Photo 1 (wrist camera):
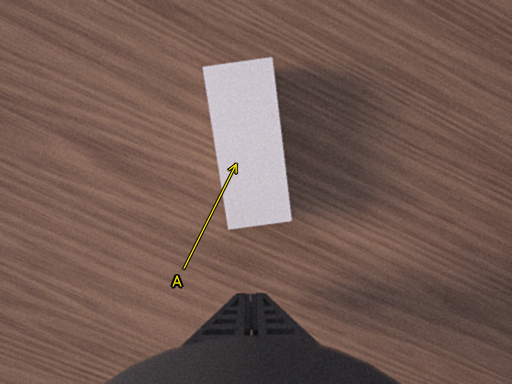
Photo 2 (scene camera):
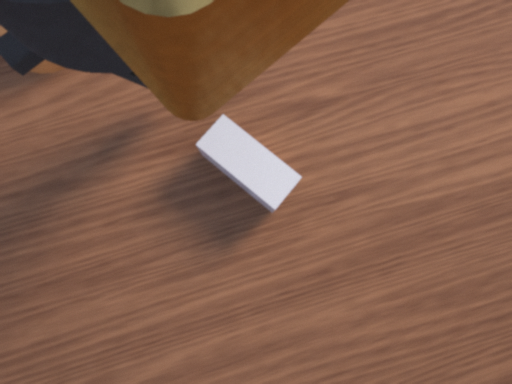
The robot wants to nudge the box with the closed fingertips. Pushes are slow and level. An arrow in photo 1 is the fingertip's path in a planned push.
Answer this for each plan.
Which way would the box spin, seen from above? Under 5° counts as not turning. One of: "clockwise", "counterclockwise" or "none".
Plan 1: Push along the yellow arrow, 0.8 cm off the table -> counterclockwise
